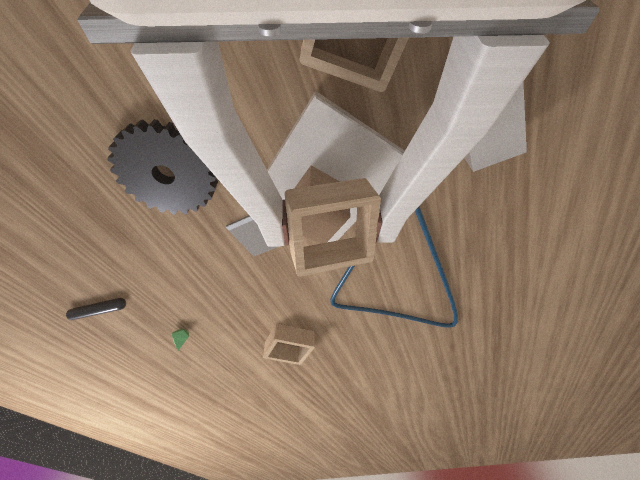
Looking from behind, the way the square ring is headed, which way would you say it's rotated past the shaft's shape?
Counterclockwise.
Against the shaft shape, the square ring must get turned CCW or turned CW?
CW
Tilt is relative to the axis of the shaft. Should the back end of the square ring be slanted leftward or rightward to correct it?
It should be slanted leftward.
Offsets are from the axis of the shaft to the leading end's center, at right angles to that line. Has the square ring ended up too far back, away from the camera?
No
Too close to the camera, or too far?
Too close.
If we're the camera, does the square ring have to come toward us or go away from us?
away from us
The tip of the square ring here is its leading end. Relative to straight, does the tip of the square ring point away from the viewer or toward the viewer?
away
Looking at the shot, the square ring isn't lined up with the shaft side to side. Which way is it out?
Right
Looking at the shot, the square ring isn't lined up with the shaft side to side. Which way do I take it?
Left
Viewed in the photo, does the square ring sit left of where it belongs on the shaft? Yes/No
No
